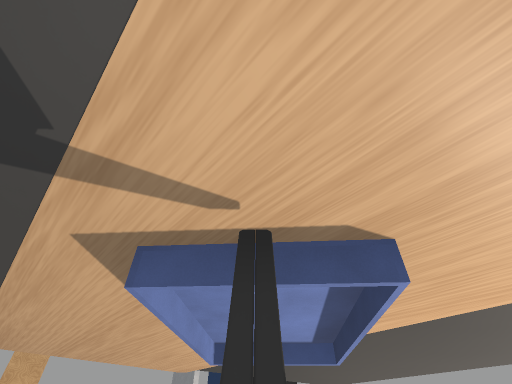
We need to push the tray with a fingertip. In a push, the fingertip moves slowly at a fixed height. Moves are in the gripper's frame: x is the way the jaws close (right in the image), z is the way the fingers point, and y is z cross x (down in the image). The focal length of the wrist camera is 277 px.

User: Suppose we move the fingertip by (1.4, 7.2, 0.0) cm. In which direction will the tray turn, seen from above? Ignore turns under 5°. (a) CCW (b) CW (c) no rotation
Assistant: c

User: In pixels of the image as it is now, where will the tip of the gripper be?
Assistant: (276, 295)
